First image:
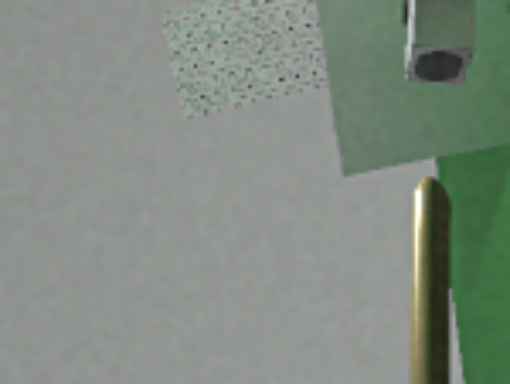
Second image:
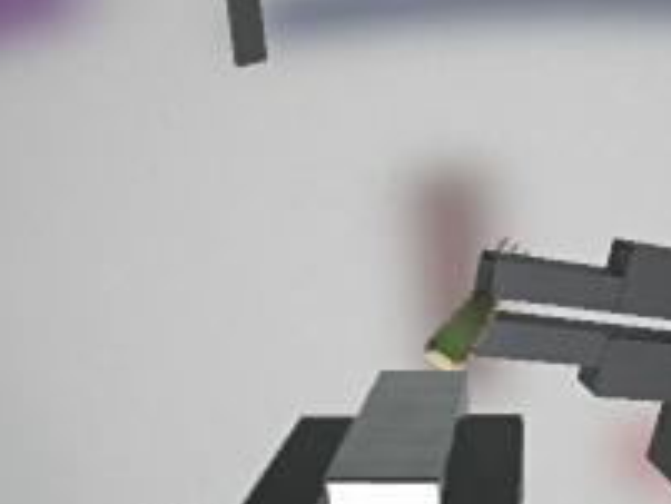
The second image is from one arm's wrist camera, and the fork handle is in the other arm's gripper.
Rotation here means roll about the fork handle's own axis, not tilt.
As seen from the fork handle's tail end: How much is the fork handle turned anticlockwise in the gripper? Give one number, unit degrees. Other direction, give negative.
19
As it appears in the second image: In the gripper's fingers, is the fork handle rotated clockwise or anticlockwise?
clockwise
